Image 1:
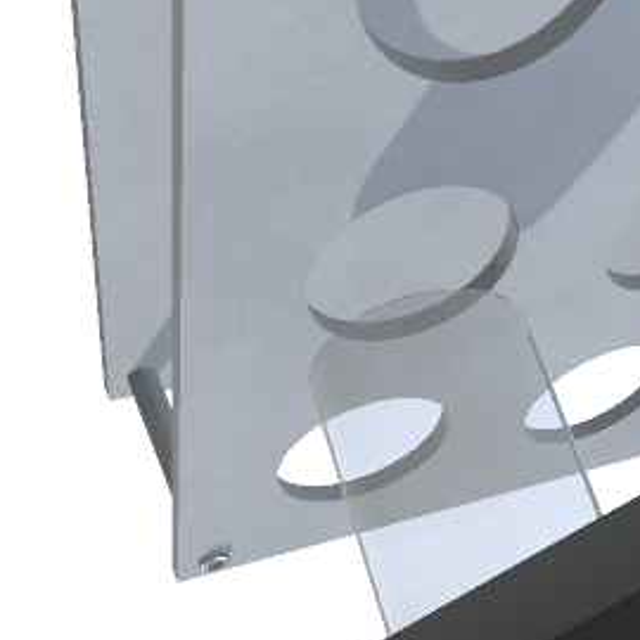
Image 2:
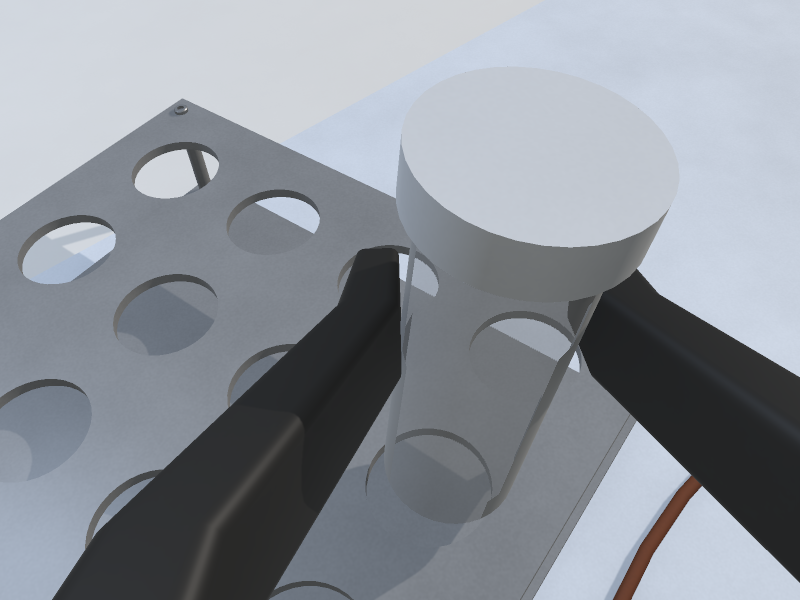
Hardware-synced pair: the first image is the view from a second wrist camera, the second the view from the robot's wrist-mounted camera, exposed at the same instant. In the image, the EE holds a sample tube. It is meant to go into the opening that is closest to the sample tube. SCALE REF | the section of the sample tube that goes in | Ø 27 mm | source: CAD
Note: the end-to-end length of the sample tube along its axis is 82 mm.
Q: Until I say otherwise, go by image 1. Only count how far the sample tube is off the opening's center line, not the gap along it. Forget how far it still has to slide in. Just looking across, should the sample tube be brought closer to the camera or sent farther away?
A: closer
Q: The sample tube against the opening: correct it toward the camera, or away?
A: toward the camera
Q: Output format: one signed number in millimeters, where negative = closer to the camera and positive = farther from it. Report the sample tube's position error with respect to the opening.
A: 1.1
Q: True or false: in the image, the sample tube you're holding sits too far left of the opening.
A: True
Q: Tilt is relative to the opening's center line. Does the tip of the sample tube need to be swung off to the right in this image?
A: No.
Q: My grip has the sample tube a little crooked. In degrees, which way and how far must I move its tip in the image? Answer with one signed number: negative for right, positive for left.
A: 6°
